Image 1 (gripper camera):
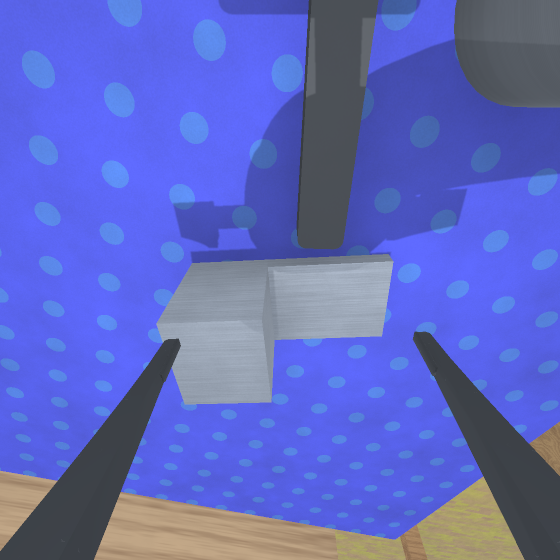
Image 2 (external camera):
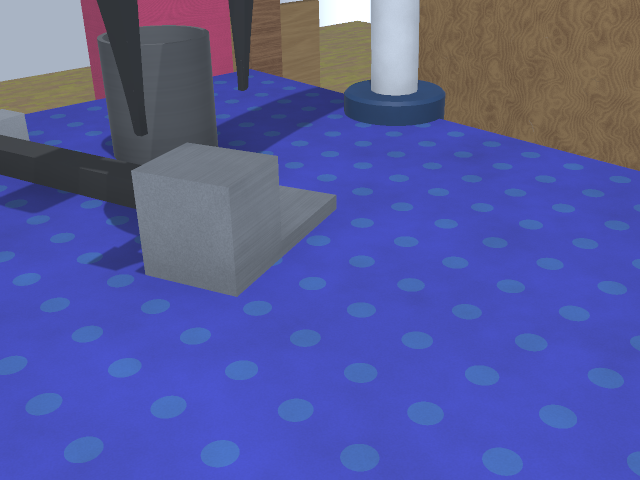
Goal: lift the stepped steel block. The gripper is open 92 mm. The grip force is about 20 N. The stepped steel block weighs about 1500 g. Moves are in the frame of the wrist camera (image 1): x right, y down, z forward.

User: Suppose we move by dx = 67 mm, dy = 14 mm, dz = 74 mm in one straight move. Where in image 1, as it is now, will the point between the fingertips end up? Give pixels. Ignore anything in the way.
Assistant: [392, 337]

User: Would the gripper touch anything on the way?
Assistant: Yes.

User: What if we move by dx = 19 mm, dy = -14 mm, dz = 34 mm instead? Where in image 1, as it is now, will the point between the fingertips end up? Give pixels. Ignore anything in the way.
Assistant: [329, 297]
